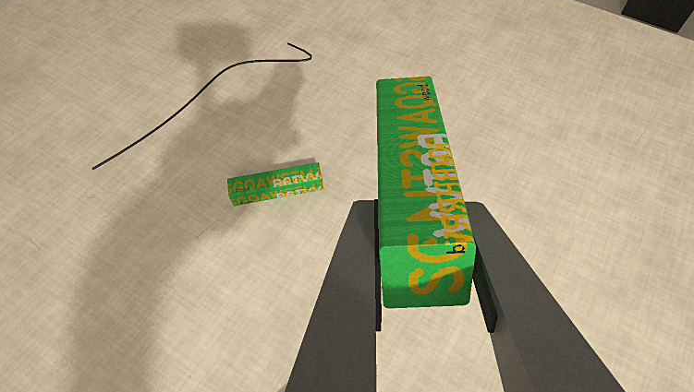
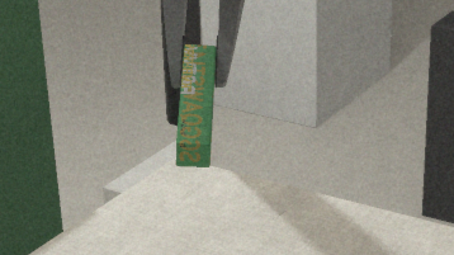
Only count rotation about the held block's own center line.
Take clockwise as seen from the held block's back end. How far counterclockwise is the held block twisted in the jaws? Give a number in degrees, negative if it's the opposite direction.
5
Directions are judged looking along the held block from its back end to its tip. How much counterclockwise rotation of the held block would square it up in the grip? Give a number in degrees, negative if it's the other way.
-5
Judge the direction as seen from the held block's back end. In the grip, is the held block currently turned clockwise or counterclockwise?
Counterclockwise
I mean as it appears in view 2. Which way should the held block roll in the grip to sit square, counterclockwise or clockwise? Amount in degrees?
Counterclockwise, 5 deg
